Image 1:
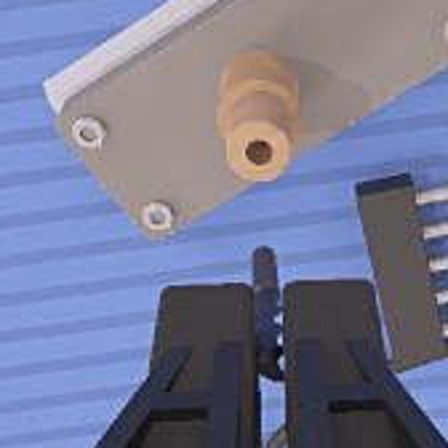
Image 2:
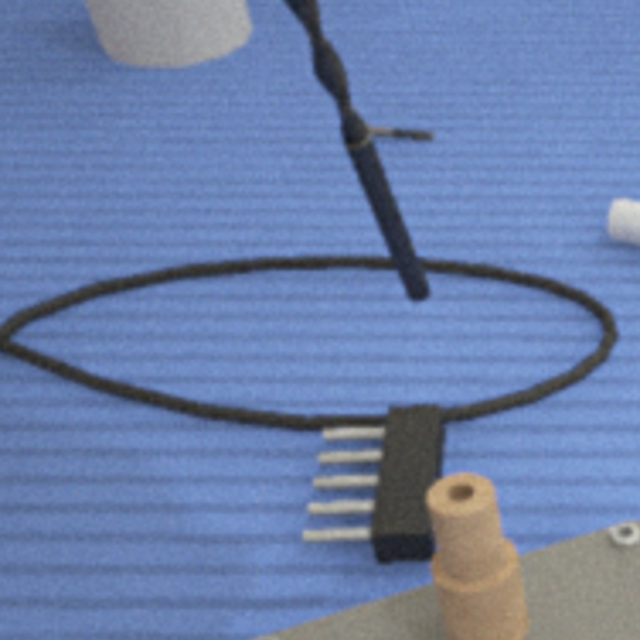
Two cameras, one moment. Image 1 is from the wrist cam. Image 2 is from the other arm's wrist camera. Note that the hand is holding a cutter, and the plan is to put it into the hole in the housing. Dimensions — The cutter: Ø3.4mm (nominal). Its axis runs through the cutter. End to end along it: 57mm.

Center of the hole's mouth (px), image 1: (259, 152)
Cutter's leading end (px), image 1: (263, 257)
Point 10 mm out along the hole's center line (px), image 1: (259, 176)
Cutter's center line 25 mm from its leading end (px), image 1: (266, 295)
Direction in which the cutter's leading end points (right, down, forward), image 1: [-0.14, -0.22, 0.97]
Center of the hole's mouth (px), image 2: (460, 492)
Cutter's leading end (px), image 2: (420, 295)
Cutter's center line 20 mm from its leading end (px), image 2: (372, 176)
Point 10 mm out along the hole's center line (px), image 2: (449, 442)
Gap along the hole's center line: 34.2 mm
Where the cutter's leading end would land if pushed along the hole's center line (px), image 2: (459, 485)
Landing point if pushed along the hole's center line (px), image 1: (263, 162)
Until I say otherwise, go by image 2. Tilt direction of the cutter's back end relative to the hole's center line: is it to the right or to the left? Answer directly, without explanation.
Left
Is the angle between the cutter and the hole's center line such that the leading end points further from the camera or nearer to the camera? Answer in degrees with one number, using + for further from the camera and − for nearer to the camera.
16
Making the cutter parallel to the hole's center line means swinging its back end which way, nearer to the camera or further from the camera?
Further
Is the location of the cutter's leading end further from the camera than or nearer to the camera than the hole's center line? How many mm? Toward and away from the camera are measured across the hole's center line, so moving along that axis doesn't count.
1.8 mm further
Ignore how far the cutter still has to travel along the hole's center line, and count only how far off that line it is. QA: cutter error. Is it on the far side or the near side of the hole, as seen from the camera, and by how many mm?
Far side, 1.8 mm
